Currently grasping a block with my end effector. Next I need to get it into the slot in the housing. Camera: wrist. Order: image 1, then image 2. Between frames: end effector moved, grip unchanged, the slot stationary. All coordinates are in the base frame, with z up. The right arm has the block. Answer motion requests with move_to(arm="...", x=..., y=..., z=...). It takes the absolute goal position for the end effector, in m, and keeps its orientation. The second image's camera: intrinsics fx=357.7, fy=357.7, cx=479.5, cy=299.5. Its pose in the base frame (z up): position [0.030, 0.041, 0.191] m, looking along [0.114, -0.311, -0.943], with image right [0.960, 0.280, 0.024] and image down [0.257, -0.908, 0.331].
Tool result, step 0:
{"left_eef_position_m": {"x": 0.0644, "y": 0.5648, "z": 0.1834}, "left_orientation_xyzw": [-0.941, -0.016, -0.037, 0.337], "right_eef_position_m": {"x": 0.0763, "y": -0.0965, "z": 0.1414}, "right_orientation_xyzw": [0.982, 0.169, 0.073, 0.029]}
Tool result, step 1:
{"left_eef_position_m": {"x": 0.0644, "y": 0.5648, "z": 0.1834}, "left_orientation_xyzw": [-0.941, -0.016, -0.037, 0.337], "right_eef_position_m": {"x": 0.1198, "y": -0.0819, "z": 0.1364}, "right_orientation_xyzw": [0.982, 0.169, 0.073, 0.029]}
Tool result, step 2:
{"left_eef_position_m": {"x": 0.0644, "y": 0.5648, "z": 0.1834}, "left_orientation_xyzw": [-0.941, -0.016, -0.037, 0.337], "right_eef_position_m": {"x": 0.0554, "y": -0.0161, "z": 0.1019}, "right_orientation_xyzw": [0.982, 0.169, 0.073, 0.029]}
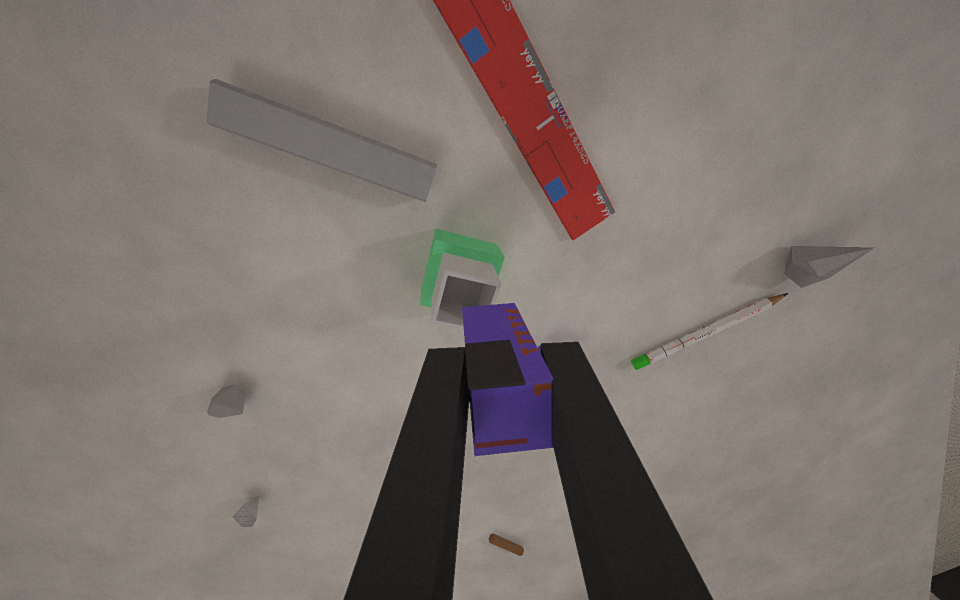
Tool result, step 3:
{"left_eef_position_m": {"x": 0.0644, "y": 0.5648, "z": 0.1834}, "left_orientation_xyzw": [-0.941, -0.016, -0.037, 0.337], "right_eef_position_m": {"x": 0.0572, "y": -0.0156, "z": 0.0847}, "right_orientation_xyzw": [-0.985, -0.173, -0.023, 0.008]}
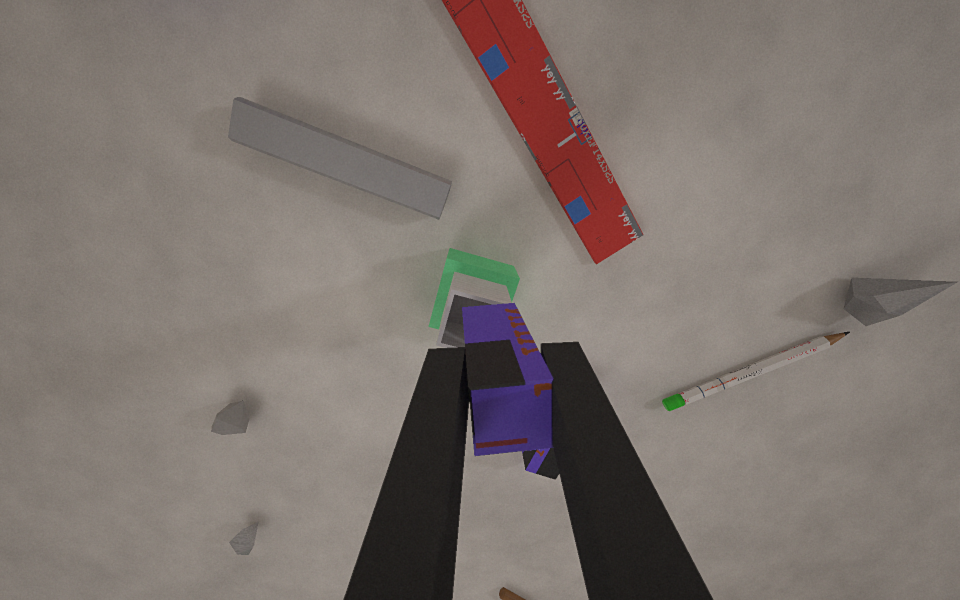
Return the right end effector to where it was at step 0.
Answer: move_to(arm="right", x=0.0763, y=-0.0965, z=0.1414)
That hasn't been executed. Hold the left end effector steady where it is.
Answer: move_to(arm="left", x=0.0644, y=0.5648, z=0.1834)
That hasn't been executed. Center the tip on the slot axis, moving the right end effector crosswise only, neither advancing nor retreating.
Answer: move_to(arm="right", x=0.0510, y=-0.0192, z=0.0847)
